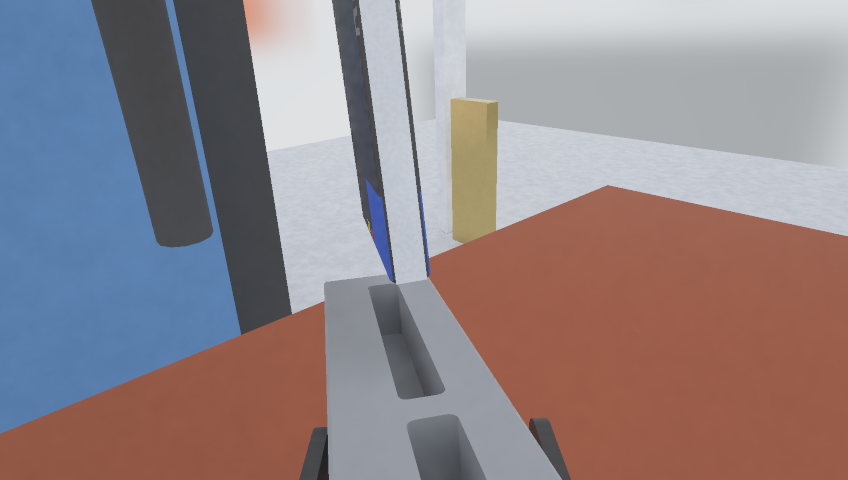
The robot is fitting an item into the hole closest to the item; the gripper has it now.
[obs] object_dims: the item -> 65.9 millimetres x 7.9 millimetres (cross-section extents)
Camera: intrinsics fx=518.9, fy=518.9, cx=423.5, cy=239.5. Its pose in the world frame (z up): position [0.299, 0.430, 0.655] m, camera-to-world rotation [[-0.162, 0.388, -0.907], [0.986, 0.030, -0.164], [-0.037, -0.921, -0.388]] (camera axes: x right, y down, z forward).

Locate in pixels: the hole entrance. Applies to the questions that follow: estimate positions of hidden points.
(397, 326)
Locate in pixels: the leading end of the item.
(389, 240)
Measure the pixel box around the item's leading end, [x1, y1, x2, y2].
[365, 214, 428, 284]
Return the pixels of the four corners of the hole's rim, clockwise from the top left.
(367, 286), (397, 282), (447, 393), (399, 400)
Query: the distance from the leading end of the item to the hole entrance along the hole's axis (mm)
21.3
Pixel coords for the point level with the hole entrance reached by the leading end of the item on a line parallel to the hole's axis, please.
(396, 320)
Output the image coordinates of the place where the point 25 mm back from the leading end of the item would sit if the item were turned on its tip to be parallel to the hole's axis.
(380, 138)
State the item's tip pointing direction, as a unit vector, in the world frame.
[0.12, 0.10, -0.99]
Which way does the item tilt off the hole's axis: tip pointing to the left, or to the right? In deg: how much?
3° right
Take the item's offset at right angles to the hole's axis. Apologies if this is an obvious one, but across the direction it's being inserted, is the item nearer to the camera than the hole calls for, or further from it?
further
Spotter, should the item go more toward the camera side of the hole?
Yes
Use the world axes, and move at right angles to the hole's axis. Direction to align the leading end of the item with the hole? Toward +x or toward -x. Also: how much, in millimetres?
3.9 mm +x
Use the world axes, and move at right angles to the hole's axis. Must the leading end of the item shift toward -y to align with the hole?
No
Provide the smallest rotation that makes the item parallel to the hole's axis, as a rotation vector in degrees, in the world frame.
[-2, -1, 0]
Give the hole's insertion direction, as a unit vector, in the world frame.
[0.14, 0.05, -0.99]
